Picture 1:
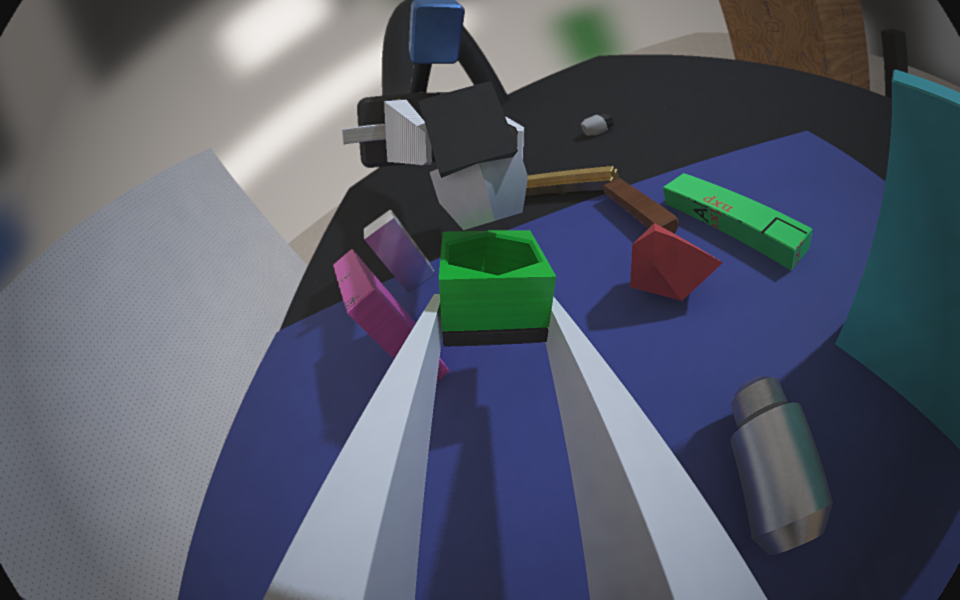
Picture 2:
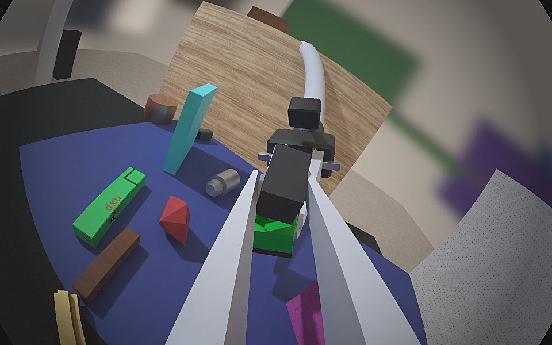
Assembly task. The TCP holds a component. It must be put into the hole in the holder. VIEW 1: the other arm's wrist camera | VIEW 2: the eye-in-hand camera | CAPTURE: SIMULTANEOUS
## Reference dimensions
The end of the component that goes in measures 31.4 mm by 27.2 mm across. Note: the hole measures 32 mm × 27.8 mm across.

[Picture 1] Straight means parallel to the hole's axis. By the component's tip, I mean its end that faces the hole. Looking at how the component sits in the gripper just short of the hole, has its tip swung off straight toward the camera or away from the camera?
Its tip has swung 18° toward the camera.
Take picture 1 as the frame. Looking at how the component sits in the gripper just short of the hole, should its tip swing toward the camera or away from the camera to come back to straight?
Its tip should swing 18° away from the camera.
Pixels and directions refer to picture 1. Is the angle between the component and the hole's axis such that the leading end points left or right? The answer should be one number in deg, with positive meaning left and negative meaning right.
-18
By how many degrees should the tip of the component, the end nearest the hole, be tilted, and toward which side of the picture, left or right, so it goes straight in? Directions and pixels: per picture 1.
18° to the left
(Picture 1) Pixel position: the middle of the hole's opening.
[491, 250]
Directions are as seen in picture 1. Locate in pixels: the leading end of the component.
[491, 221]
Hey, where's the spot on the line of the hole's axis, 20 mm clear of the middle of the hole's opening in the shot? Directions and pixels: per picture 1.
[493, 189]
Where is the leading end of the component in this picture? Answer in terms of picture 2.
[273, 206]
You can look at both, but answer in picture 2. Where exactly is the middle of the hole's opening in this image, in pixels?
[273, 214]
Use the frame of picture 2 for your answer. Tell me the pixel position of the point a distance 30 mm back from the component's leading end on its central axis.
[284, 179]
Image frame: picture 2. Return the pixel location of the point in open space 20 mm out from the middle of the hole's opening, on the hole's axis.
[274, 190]
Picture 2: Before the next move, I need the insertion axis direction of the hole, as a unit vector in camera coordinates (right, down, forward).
[-0.02, 0.89, 0.46]
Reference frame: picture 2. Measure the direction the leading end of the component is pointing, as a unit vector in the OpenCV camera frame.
[-0.23, 0.63, 0.75]
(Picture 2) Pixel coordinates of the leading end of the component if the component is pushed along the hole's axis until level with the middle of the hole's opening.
[273, 216]
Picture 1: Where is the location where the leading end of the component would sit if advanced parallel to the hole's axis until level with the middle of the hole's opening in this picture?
[491, 247]
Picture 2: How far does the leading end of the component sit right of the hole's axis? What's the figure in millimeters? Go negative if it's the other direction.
-0.5
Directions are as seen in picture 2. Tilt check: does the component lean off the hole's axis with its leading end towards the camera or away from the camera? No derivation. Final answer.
away
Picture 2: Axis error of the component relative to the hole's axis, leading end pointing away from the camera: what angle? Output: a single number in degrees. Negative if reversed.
22
